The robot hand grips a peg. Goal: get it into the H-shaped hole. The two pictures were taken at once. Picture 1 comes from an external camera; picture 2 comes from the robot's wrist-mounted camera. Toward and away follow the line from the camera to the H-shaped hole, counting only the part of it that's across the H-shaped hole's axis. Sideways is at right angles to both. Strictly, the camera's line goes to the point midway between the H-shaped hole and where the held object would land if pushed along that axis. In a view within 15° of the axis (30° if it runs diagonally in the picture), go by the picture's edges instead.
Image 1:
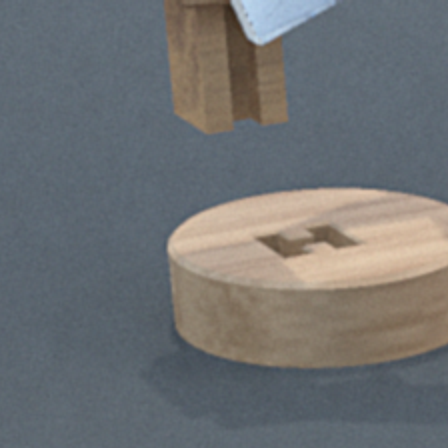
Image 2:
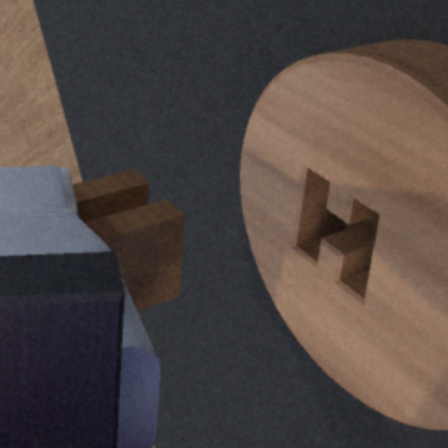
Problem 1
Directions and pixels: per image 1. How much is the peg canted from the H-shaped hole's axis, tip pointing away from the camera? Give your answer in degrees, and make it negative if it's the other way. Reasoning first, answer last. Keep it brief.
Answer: Tip at (230, 117)
20 mm back along its center line: (222, 22)
If it were straight, that would be at (222, 22)
The difference has a component of 0.3 px closer to the camera
At about 1.09 px/mm, that's 0.3 / 1.09 = 0.3 mm
Its back end leans asin(0.3 / 20) = 1° that way, so its tip points farther from the camera
=> +1
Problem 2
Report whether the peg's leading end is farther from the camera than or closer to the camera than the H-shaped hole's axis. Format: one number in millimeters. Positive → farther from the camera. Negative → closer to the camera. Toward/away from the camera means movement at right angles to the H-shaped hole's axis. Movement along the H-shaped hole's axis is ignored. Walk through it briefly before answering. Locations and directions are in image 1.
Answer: Image 1: tip at (230, 117), H-shaped hole at (307, 238)
Image 2: tip at (155, 230), H-shaped hole at (332, 232)
Let g be the gap along the axis, d the offset away from image 1's camera, and s the offset to the right in image 1
s ≈ -14.4 mm
In image 1 it looks 26.2 mm out along the axis: 0.95 g + 0.31 d = 26.2
In image 2 it looks 30.9 mm out along the axis: 0.77 g - 0.58 d - 0.26 s = 30.9
Solving: g = 29.9 mm, d = -7.1 mm
=> -7.1
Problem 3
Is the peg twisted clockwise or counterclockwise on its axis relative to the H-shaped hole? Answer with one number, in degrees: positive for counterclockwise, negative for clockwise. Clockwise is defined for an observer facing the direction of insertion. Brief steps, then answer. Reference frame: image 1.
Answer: Across its tip, its midline runs from (190, 123) to (270, 111)
Matched to the H-shaped hole, that would run from (190, 123) to (270, 111)
So it's rolled about 0°
=> 0
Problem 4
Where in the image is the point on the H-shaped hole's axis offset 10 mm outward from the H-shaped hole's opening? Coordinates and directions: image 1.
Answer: (304, 195)
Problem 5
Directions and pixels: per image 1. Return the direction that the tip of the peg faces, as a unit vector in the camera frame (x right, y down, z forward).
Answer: [-0.01, 0.88, 0.48]
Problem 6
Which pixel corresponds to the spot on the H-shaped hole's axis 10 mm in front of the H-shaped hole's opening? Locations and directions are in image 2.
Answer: (291, 245)
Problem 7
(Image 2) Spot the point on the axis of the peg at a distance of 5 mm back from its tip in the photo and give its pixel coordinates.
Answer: (133, 237)
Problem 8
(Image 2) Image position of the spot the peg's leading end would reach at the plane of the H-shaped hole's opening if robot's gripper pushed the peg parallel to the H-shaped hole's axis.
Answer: (276, 196)
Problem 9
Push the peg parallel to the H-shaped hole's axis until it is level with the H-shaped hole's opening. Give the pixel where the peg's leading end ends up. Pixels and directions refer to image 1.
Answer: (242, 252)
